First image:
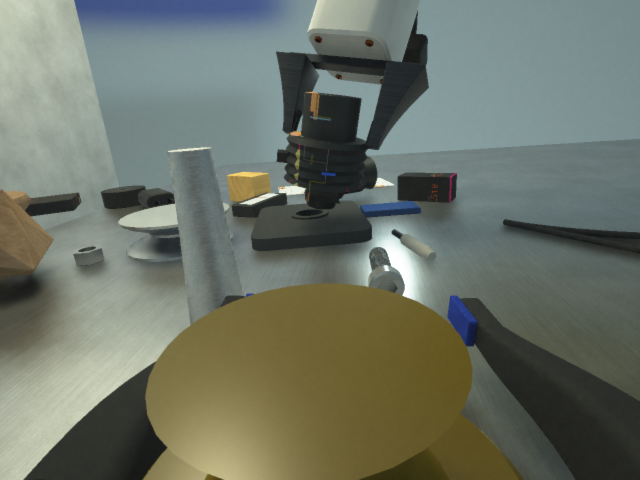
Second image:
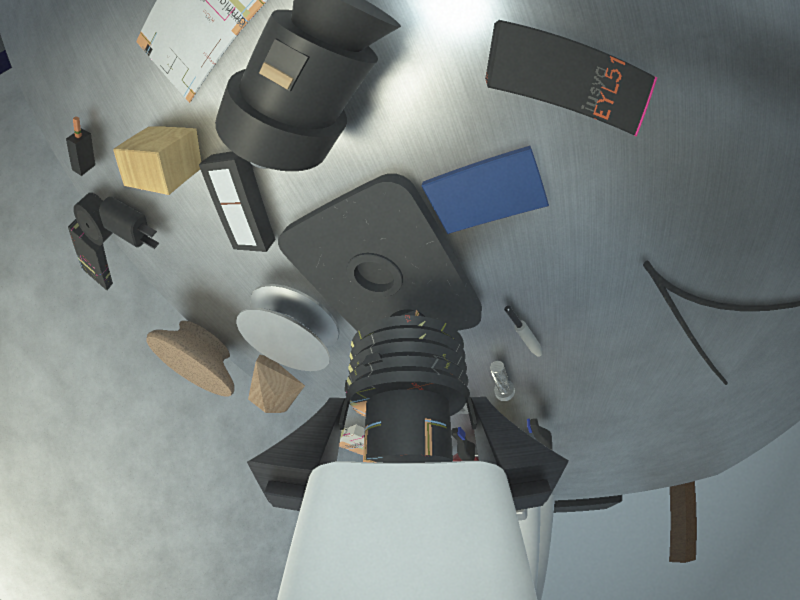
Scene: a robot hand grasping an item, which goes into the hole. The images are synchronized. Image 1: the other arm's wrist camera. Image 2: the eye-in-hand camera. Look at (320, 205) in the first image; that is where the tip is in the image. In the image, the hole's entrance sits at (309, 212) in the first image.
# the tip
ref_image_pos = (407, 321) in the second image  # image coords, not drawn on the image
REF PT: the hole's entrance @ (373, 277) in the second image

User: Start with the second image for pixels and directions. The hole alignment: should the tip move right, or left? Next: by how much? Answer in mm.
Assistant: 23 mm left

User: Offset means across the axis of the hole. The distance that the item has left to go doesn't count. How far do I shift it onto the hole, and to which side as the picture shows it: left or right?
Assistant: 23 mm to the left

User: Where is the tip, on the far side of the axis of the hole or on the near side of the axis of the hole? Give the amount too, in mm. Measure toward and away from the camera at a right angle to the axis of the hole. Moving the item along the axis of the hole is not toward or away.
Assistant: 13 mm to the far side

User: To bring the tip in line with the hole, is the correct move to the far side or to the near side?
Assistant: Near side
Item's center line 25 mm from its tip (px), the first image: (324, 170)
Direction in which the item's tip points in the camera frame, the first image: [-0.11, 0.91, 0.40]
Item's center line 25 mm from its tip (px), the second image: (407, 363)
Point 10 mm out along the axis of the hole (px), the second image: (368, 291)
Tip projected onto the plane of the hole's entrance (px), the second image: (411, 305)
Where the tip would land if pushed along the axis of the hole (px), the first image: (321, 219)

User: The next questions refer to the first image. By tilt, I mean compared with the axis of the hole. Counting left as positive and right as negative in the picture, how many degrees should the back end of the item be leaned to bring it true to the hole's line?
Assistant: 10°

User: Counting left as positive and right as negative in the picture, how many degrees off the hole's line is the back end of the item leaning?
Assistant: -10°
